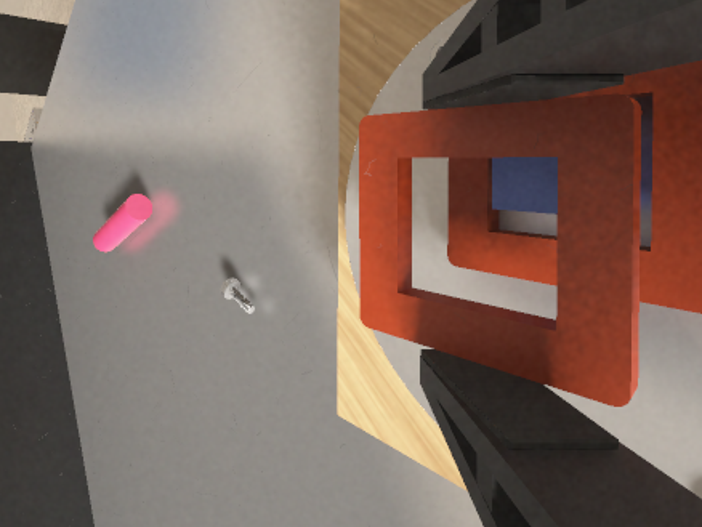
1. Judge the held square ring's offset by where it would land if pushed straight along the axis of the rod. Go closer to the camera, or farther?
Closer.

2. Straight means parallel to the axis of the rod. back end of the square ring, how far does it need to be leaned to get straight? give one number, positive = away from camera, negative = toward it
+4°

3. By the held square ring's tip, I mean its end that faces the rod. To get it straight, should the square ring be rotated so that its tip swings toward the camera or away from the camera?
Toward the camera

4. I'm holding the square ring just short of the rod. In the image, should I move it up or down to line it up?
up

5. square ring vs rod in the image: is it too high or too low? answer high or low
low

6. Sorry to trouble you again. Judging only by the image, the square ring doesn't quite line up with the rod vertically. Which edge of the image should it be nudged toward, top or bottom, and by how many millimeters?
Top, 8.4 mm

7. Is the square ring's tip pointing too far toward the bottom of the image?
No

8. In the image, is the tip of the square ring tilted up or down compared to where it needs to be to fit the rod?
up
